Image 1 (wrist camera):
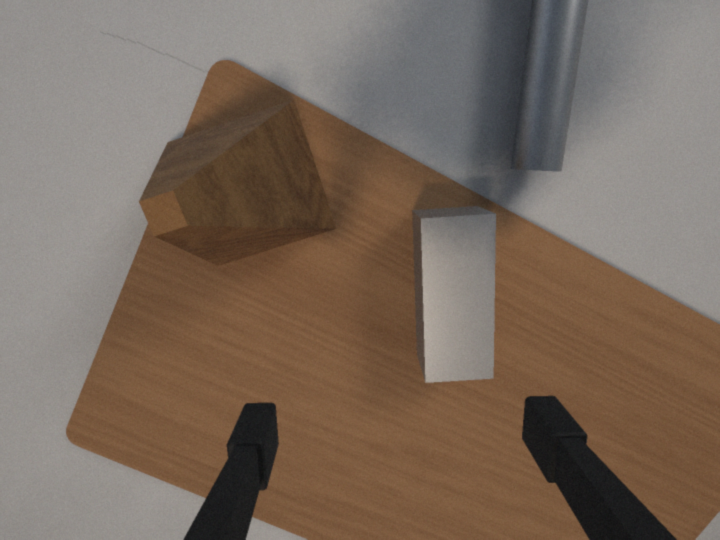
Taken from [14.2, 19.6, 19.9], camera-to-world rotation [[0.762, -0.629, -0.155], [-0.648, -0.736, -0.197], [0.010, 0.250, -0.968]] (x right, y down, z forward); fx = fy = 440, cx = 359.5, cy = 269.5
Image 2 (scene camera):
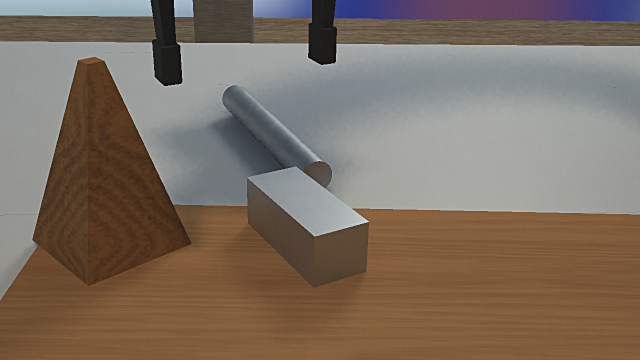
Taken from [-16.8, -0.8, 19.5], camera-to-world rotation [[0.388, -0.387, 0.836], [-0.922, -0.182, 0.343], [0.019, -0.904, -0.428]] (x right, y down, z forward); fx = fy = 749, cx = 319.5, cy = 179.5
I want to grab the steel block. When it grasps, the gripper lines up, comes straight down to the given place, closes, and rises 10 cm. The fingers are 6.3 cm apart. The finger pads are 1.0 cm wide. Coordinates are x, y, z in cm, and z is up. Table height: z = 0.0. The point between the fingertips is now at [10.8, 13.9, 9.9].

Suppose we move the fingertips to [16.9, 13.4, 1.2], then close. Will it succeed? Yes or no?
No

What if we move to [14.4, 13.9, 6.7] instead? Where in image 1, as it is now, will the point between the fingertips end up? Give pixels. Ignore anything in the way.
[479, 294]

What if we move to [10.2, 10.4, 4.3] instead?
[429, 404]
